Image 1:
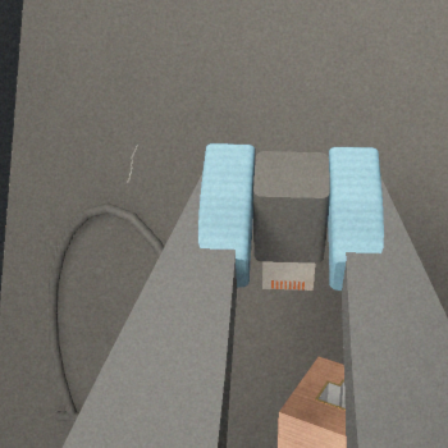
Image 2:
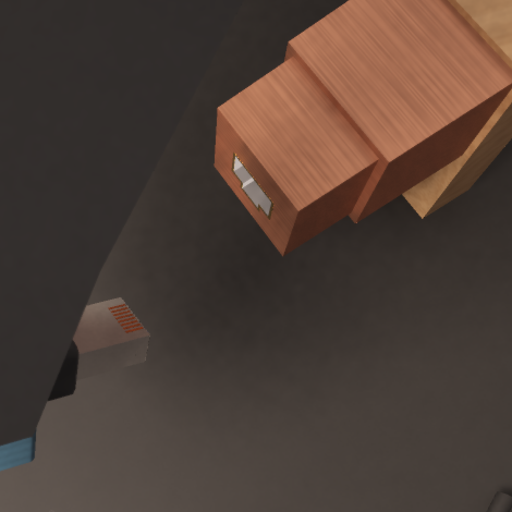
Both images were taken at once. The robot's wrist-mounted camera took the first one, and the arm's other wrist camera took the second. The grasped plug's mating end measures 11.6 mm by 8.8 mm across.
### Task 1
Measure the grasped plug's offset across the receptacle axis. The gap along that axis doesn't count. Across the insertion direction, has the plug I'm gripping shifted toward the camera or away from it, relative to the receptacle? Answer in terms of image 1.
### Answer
It has shifted toward the camera.
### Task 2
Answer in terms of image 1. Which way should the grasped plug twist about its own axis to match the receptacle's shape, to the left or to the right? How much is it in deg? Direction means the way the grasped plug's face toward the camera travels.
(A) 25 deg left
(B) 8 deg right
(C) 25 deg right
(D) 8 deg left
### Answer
A
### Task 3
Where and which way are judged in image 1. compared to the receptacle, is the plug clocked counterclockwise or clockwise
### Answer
counterclockwise
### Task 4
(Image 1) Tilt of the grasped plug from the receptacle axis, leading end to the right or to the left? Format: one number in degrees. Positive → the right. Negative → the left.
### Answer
-1
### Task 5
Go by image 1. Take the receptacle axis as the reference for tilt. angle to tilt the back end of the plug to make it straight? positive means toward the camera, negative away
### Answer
-28°
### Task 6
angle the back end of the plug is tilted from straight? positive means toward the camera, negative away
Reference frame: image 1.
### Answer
+28°
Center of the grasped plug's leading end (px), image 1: (288, 277)
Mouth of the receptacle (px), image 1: (345, 398)
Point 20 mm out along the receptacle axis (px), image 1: (350, 330)
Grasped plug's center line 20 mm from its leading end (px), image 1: (289, 227)
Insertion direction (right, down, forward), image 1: [-0.03, 0.94, 0.33]
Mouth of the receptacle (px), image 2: (252, 186)
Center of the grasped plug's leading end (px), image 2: (133, 328)
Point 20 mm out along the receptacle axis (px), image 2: (165, 243)
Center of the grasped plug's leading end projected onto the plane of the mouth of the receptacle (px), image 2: (298, 222)
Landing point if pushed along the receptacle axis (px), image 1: (283, 401)
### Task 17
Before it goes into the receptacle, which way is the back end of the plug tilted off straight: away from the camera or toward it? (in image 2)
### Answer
The back end is tilted 22° toward the camera.
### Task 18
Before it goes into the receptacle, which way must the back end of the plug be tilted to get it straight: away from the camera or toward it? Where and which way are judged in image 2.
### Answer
The back end must be tilted 22° away from the camera.
